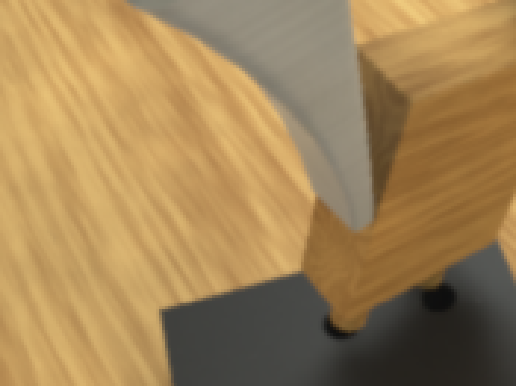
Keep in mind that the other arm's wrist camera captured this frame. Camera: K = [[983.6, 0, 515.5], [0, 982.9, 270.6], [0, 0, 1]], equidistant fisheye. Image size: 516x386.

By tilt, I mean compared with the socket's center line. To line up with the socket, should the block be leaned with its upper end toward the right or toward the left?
Its upper end should be leaned toward the left.
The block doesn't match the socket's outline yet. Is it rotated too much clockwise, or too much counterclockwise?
It's rotated too much counterclockwise.
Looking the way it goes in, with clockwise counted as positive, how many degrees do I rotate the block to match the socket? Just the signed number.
+24
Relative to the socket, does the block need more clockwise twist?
Yes.
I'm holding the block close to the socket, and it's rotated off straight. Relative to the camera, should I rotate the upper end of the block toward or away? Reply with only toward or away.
toward
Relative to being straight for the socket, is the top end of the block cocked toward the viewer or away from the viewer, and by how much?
Away from the viewer, 2°
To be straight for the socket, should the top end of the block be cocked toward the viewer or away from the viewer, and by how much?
Toward the viewer, 2°
